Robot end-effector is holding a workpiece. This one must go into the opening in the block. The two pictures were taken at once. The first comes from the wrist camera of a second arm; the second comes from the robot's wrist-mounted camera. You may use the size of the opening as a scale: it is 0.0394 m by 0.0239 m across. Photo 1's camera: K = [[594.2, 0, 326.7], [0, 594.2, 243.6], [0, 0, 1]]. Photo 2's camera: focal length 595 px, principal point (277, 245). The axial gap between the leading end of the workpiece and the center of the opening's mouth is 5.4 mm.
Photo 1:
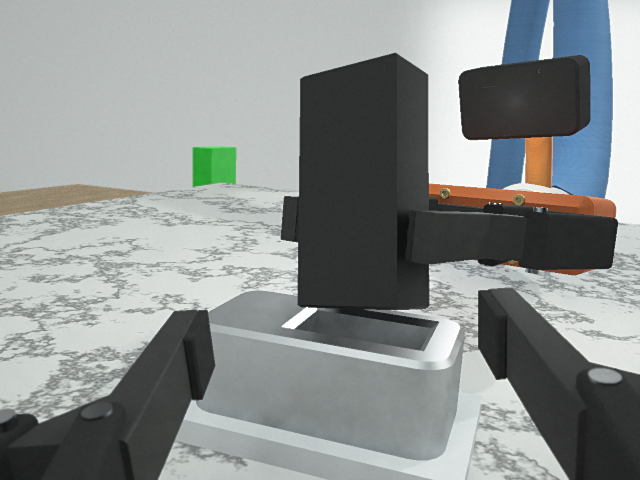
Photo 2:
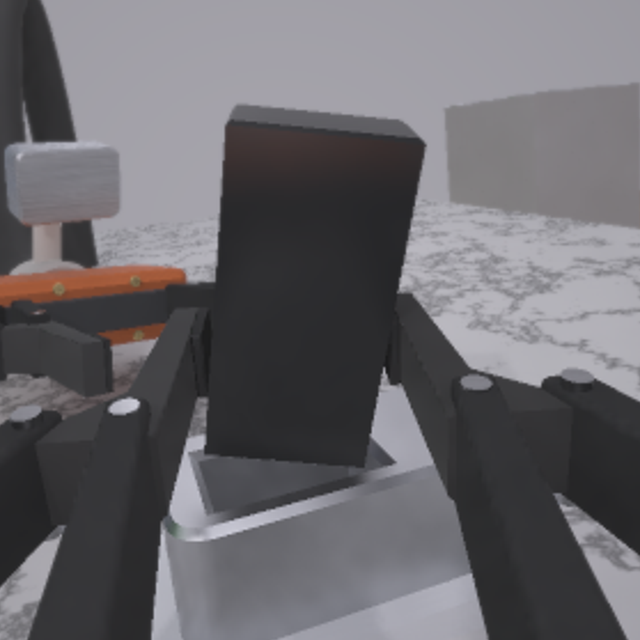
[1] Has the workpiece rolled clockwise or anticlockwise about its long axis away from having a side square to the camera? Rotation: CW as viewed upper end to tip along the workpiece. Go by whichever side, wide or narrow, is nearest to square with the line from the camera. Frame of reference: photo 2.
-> anticlockwise
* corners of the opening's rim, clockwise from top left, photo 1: (290, 325), (317, 304), (432, 322), (418, 347)
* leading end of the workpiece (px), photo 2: (283, 434)
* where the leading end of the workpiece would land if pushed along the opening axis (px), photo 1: (361, 324)

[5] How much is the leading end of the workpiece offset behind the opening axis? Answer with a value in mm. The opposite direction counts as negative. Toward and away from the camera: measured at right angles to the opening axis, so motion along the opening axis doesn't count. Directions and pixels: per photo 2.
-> +1.2

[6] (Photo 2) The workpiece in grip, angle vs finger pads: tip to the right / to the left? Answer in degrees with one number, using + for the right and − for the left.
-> -10

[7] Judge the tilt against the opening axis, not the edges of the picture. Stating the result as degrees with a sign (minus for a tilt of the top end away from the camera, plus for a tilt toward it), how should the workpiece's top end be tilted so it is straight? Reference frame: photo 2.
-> -13°

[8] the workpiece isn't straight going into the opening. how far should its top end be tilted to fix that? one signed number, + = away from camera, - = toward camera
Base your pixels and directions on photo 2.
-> +13°
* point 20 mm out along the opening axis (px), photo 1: (367, 261)
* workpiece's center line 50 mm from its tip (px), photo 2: (308, 238)
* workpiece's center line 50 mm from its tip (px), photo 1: (363, 149)
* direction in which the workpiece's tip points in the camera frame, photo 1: [-0.01, 1.00, -0.08]
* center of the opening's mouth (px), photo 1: (363, 324)

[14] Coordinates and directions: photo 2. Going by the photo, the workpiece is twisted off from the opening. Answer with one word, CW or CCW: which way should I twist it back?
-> CCW

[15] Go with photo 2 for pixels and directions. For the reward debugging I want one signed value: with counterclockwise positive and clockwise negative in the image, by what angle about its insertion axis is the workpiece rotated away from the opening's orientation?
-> -17°
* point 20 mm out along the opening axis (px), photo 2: (277, 378)
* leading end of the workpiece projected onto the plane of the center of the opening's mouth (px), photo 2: (286, 455)
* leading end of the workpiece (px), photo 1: (362, 308)
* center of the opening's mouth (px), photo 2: (286, 457)

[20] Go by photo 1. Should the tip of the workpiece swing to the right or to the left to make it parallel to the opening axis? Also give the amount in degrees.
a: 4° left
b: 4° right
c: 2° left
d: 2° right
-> a

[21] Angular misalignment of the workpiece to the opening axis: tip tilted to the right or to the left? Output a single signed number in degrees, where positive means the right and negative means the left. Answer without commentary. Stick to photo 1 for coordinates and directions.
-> +4
